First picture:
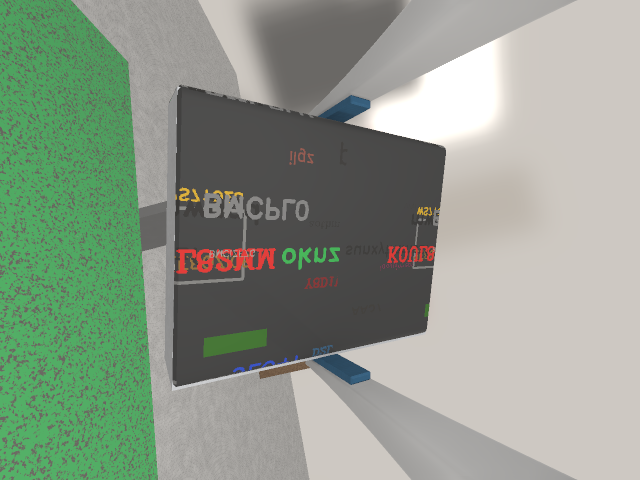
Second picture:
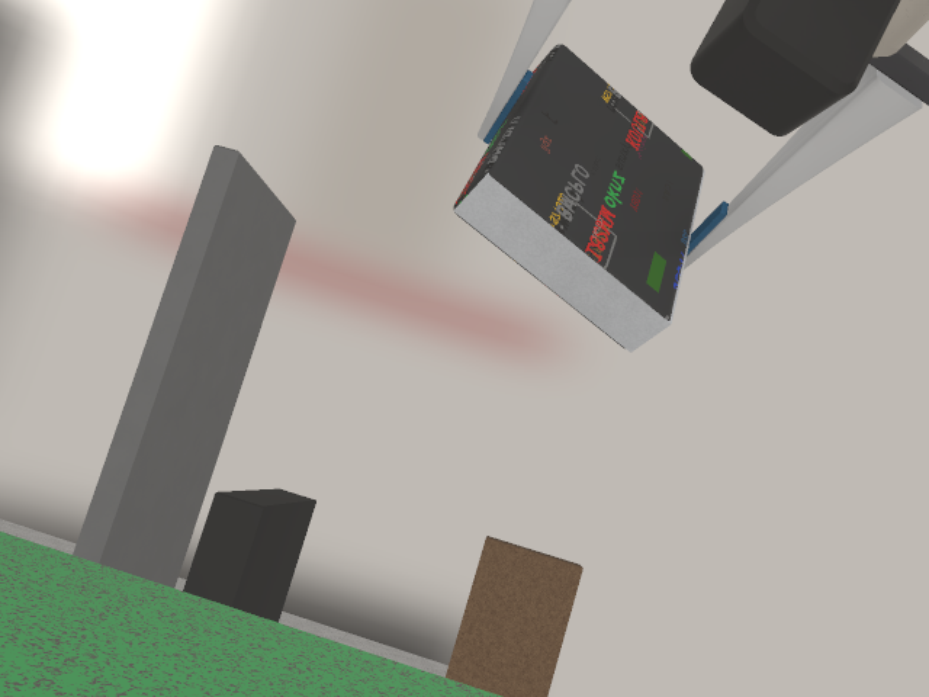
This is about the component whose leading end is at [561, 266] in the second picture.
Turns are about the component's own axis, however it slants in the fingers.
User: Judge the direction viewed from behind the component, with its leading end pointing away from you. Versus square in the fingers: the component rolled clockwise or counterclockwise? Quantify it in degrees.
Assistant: counterclockwise, 7°
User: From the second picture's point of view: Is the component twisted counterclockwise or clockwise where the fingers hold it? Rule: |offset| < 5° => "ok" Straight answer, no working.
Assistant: clockwise
